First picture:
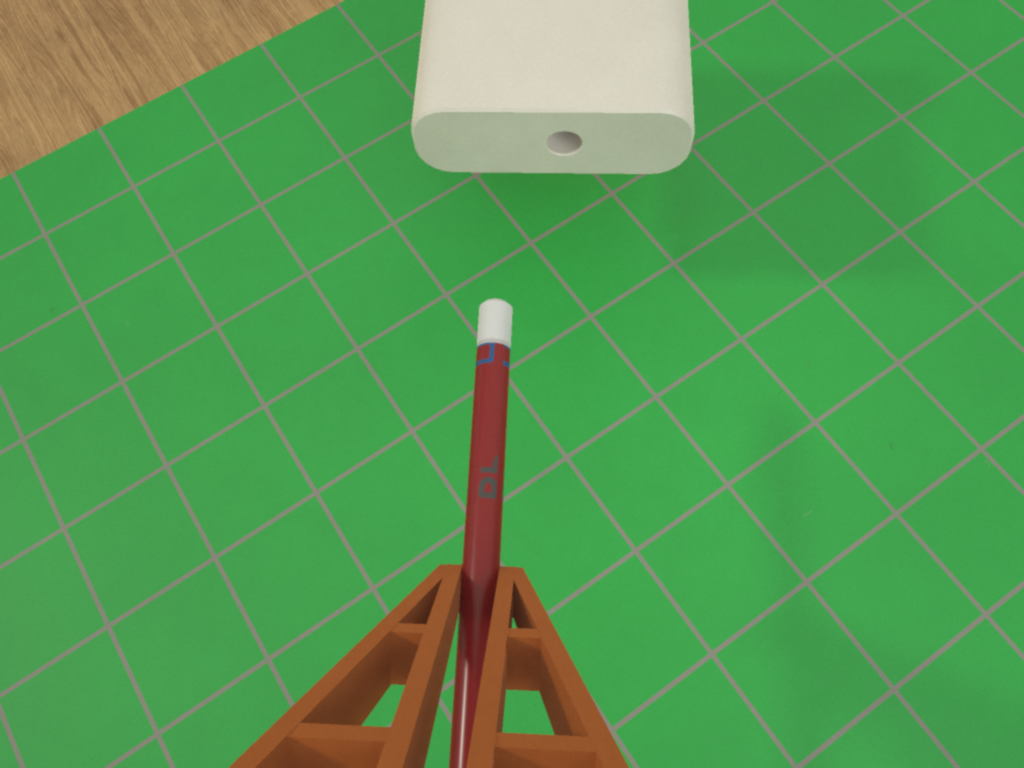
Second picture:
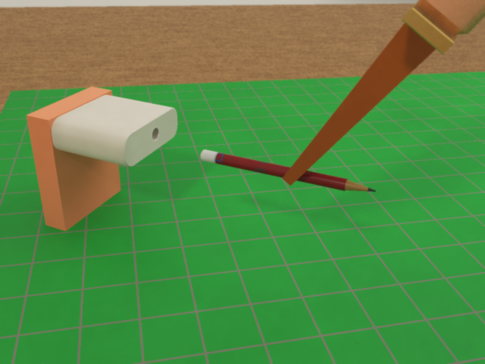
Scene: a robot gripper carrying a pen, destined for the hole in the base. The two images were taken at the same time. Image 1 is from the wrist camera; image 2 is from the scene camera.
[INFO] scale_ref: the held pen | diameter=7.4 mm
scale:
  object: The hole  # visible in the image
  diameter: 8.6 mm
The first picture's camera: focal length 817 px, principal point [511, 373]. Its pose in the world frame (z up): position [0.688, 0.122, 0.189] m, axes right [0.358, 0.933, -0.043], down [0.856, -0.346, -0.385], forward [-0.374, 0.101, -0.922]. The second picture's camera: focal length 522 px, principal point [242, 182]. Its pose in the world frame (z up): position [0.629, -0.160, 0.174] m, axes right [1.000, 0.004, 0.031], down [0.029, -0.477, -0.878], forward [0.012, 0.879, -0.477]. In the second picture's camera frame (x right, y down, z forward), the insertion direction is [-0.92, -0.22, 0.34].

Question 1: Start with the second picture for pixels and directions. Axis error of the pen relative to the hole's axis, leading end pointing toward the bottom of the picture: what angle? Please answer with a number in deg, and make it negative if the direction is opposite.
1
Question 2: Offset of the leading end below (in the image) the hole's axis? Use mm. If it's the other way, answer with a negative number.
7
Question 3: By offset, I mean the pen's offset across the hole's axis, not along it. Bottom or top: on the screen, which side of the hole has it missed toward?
bottom
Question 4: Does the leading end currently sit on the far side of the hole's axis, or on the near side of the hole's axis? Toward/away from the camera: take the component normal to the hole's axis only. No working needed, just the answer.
near side
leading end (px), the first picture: [496, 304]
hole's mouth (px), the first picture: [564, 143]
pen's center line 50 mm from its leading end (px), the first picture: [483, 528]
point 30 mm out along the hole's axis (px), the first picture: [561, 251]
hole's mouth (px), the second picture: [155, 134]
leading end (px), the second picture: [202, 154]
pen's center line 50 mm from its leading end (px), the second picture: [275, 170]
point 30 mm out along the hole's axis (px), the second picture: [194, 142]
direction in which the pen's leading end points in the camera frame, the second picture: [-0.92, -0.20, 0.35]
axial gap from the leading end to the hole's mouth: 44 mm
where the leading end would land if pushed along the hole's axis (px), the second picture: [144, 141]
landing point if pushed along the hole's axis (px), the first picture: [505, 143]
